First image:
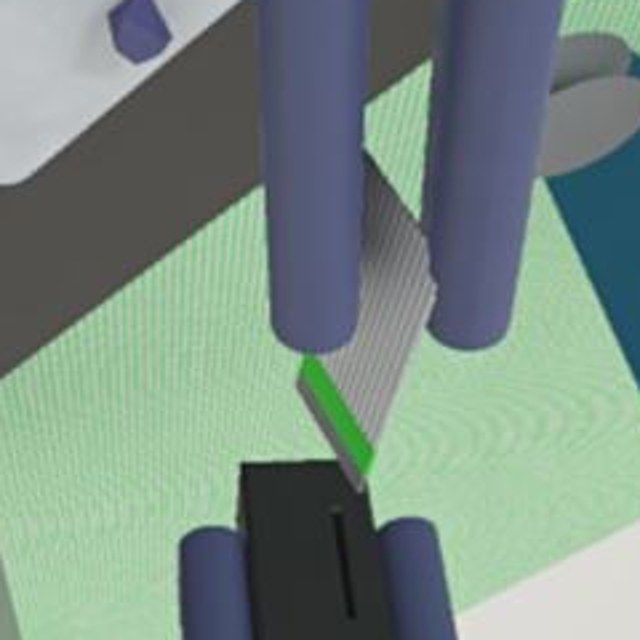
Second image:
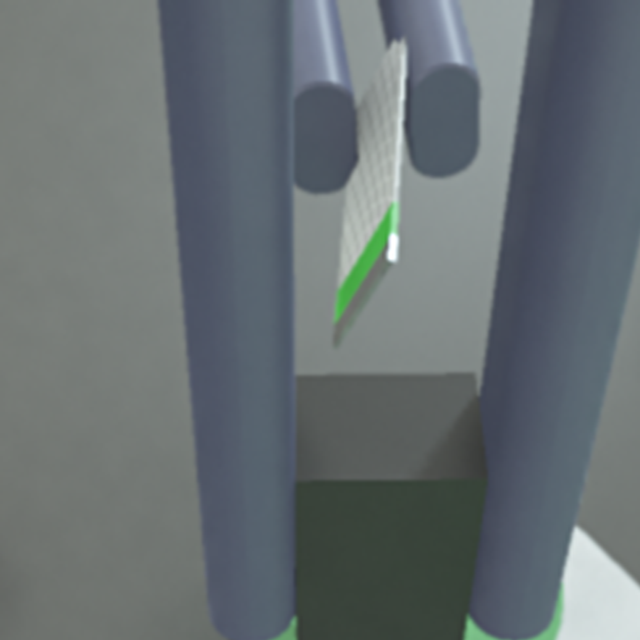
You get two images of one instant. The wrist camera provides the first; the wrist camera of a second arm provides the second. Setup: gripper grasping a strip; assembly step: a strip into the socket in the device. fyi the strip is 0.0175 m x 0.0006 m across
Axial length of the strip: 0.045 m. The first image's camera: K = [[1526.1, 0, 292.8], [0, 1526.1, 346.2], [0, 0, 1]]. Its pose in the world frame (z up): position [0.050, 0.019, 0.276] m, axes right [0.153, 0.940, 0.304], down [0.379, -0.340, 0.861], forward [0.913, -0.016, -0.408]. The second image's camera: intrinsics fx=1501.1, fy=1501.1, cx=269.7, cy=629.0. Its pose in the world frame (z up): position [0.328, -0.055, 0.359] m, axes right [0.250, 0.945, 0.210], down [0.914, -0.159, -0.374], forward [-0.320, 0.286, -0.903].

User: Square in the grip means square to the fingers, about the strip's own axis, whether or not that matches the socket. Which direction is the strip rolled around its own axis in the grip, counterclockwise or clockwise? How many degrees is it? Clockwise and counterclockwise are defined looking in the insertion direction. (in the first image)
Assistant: Counterclockwise, 27 degrees

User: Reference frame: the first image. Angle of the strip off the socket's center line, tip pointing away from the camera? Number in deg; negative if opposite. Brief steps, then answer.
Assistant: Tip at (327, 437)
30 mm back along its center line: (375, 293)
If it were straight, that would be at (349, 274)
The difference has a component of 13.5 px toward the camera
At about 6.33 px/mm, that's 13.5 / 6.33 = 2.1 mm
Its back end leans asin(2.1 / 30) = 4° that way, so its tip points away from the camera
Final answer: 4

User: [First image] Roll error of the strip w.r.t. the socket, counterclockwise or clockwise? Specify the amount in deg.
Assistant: Counterclockwise, 22 degrees

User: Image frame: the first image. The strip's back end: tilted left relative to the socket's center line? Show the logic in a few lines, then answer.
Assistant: Tip at (327, 437)
30 mm back along its center line: (375, 293)
If it were straight, that would be at (349, 274)
The difference has a component of 28.3 px right
At about 8.84 px/mm, that's 28.3 / 8.84 = 3.2 mm
Its back end leans asin(3.2 / 30) = 6° that way, so its tip points left
Final answer: No

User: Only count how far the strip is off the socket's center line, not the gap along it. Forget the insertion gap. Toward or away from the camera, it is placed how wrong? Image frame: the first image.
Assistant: Too much toward the camera

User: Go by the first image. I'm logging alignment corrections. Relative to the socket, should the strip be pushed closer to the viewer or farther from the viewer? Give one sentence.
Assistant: It should be pushed farther from the viewer.

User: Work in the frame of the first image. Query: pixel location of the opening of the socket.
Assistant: (343, 561)

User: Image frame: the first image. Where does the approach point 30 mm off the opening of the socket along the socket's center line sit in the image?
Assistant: (365, 430)

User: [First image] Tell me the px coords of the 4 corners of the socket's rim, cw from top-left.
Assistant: (332, 510), (340, 509), (356, 616), (347, 616)

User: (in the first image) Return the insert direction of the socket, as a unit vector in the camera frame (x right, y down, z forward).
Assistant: [-0.07, 0.66, 0.75]

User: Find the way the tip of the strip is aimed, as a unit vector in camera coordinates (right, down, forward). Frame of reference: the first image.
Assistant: [-0.16, 0.59, 0.79]

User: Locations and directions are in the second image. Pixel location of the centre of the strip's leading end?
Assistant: (362, 305)

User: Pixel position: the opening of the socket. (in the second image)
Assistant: (412, 469)

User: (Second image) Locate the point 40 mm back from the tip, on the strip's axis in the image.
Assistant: (378, 93)

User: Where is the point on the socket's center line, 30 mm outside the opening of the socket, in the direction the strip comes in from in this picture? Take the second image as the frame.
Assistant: (399, 293)

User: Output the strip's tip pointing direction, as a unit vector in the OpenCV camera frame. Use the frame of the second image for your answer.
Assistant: [-0.09, 0.85, -0.52]

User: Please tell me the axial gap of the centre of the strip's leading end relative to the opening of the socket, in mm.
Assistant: 28.3 mm

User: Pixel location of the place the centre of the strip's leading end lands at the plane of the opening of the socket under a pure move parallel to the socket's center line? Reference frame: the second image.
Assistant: (371, 472)

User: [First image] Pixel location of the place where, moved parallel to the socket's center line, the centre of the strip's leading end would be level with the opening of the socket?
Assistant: (310, 560)

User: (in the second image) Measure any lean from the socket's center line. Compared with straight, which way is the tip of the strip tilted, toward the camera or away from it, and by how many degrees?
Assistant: Away from the camera, 5°

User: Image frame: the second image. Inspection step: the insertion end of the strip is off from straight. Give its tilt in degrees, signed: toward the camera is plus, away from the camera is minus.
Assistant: -5°

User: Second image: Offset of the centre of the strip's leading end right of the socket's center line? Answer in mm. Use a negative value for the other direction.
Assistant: -4.7

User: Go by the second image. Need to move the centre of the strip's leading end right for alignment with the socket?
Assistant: Yes
